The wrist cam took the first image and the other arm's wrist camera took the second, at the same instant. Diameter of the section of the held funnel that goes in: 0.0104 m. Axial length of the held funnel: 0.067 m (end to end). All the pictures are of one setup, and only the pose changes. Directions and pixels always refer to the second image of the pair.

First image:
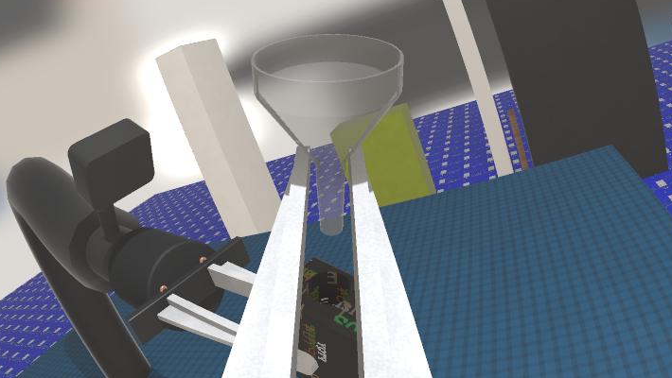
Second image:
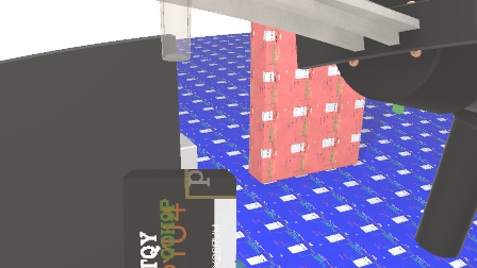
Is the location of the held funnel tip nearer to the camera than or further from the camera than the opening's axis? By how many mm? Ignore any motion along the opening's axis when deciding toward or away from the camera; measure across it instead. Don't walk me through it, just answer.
Further, 1.9 mm
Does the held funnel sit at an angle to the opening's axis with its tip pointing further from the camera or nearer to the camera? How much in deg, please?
0°
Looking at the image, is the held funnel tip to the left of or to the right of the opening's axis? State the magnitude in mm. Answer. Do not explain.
Right, 0.4 mm
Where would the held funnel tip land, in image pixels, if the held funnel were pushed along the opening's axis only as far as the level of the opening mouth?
[177, 169]

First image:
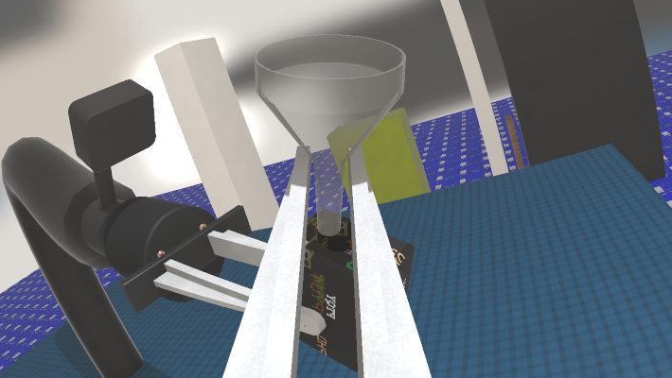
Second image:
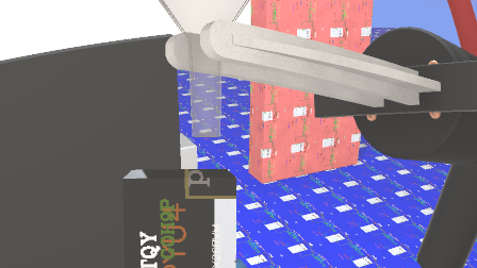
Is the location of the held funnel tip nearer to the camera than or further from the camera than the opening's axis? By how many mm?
Further, 1.3 mm
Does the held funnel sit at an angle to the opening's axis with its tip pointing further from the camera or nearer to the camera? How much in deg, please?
0°
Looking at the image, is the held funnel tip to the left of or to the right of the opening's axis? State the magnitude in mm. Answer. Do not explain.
Right, 9.0 mm
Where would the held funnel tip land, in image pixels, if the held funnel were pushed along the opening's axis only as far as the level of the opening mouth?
[206, 169]

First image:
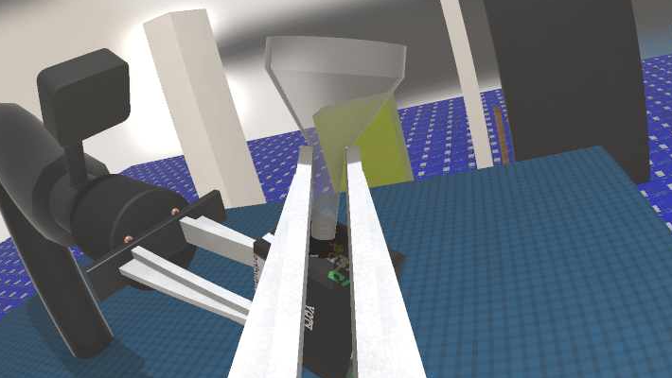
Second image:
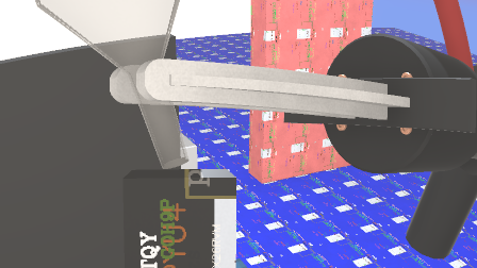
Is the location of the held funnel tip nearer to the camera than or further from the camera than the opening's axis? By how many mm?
0.0 mm
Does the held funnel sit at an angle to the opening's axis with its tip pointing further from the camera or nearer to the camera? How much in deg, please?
Further, 13°
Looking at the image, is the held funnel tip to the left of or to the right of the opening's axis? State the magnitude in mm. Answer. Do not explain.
0.0 mm
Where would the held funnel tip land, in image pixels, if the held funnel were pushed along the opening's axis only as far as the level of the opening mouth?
[175, 169]

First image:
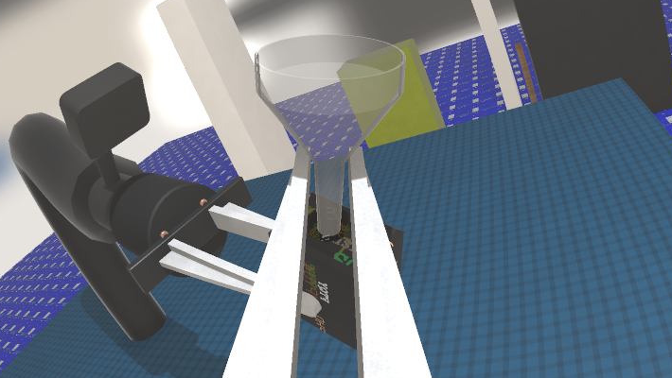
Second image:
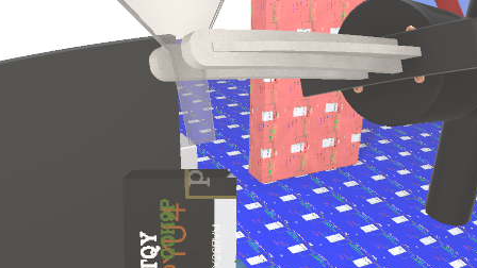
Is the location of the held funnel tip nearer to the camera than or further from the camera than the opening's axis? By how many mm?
Further, 6.8 mm
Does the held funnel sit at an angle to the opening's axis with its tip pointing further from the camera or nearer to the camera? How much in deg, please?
Further, 2°
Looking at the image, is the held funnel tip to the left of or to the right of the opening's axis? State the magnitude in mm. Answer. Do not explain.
Right, 8.1 mm
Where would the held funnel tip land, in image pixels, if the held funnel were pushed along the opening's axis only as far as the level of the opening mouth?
[202, 169]
